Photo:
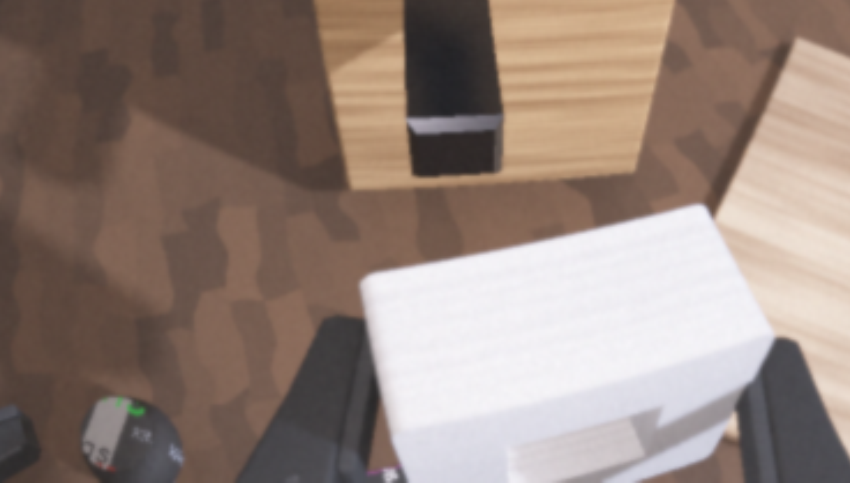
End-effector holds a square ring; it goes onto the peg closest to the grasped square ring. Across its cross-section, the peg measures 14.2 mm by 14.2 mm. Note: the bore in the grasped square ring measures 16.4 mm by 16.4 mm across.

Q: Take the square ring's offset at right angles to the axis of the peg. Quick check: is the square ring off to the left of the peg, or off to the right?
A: It's off to the right.

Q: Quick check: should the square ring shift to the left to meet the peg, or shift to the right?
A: It should shift to the left.

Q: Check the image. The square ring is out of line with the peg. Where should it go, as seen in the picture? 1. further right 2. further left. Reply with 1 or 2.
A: 2

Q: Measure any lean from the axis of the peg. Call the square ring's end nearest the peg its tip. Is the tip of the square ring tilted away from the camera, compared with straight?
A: Yes

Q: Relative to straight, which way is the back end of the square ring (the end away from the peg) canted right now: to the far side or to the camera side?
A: Camera side

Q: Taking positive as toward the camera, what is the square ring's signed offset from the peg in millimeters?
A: +8.3 mm

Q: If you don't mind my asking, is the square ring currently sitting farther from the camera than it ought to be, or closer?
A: closer

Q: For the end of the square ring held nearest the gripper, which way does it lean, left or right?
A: right

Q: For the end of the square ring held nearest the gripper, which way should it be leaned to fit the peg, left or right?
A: left

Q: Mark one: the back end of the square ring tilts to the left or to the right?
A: right
